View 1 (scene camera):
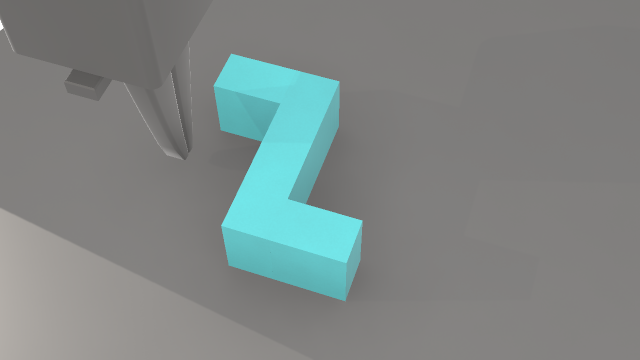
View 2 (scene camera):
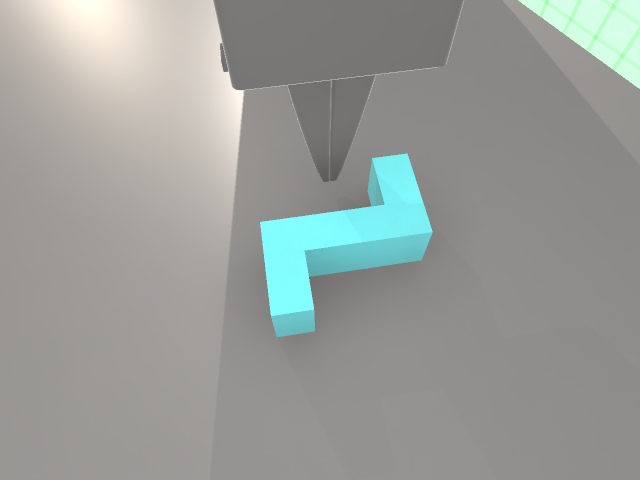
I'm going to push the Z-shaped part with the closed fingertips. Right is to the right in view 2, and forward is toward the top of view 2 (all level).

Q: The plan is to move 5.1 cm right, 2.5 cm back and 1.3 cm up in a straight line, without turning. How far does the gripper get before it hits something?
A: About 1.6 cm
